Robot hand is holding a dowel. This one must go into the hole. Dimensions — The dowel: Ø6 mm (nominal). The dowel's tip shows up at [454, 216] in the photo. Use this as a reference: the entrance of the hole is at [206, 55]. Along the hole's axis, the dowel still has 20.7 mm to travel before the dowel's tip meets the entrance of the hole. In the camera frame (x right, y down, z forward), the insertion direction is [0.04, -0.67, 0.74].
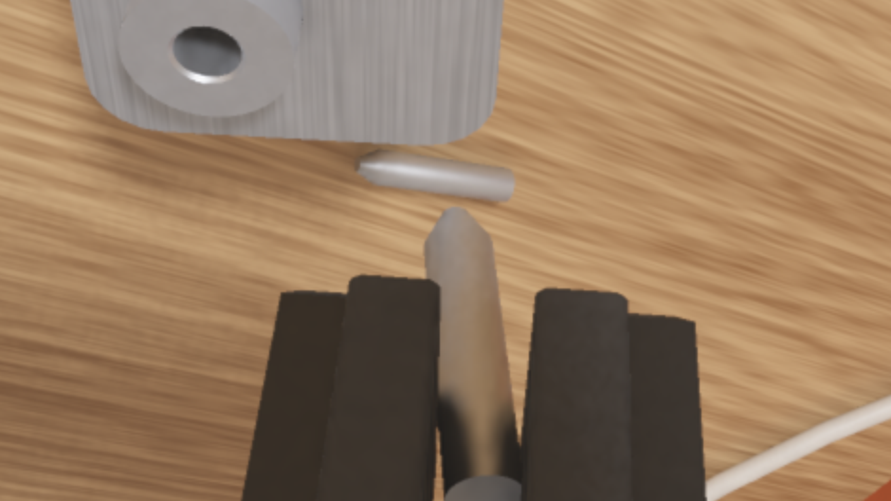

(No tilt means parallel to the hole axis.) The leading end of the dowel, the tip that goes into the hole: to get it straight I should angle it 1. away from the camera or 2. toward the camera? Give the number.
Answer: 2
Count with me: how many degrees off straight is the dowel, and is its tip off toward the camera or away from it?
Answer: 5 degrees, away from the camera.
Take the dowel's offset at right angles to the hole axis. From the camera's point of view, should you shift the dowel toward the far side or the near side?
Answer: The far side
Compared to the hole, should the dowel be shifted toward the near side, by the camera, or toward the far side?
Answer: Toward the far side, 5.0 mm.
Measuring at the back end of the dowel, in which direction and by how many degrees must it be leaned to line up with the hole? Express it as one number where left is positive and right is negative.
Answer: +6°
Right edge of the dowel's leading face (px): [468, 217]
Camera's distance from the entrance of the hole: 14.7 cm
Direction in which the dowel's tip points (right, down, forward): [-0.07, -0.62, 0.78]
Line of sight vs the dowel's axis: 46°
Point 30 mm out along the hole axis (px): [147, 299]
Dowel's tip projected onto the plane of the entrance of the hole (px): [463, 55]
